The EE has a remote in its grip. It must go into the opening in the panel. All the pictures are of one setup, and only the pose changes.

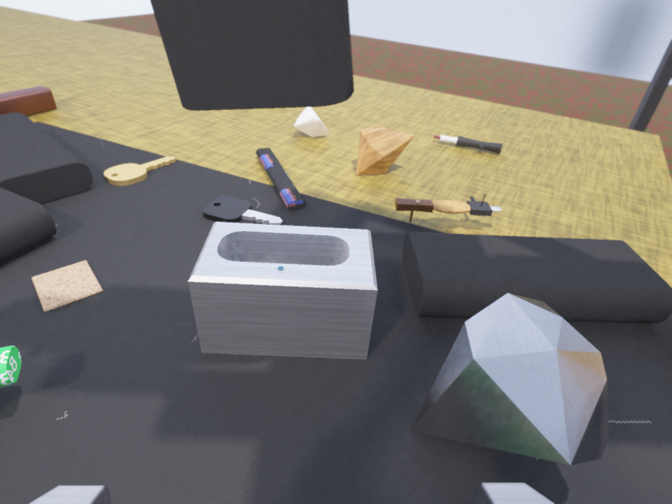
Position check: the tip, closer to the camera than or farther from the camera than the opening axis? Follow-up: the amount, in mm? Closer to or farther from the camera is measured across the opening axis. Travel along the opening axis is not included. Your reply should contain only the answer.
closer, 8 mm
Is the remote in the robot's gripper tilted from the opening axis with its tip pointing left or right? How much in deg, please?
right, 8.8°
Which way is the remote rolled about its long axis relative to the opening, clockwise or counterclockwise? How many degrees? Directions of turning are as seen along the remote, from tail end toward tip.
clockwise, 11.4°
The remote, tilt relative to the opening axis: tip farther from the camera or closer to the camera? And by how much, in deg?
closer, 1.1°
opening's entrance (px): [284, 247]
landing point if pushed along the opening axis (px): [272, 261]
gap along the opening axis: 53 mm

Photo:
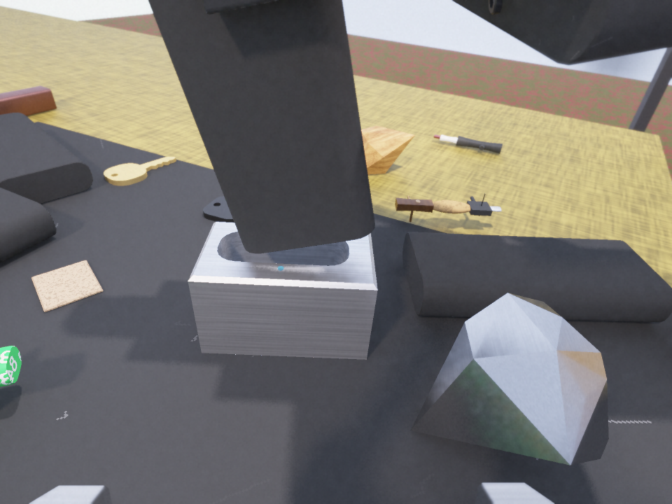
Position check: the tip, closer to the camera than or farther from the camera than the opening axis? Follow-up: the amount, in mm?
closer, 1 mm
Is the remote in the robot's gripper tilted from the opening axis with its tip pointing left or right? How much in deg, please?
right, 13.7°
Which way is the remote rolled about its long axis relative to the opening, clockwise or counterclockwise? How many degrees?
0.0°
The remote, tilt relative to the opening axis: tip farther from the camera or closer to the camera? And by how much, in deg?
farther, 0.4°
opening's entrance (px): [284, 247]
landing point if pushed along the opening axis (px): [308, 249]
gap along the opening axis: 7 mm

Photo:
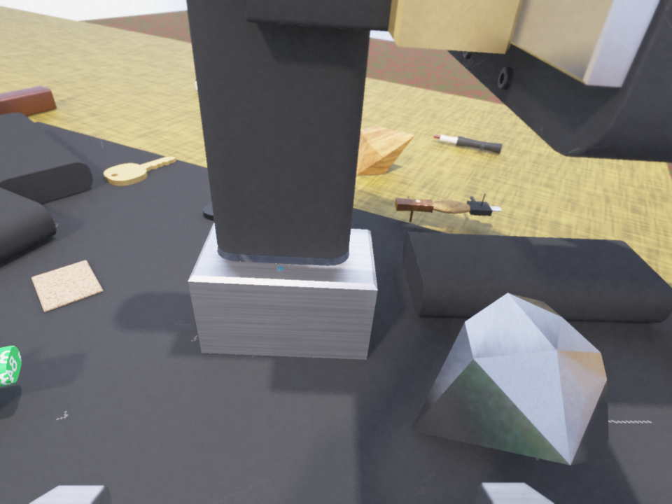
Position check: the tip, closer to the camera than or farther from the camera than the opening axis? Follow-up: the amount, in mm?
0 mm
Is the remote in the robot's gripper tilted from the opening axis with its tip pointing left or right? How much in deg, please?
0.0°
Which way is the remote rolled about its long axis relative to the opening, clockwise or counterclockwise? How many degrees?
0.0°
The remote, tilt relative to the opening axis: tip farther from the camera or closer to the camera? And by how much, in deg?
0.0°
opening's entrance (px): [284, 247]
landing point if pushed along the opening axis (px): [284, 247]
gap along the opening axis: 3 mm
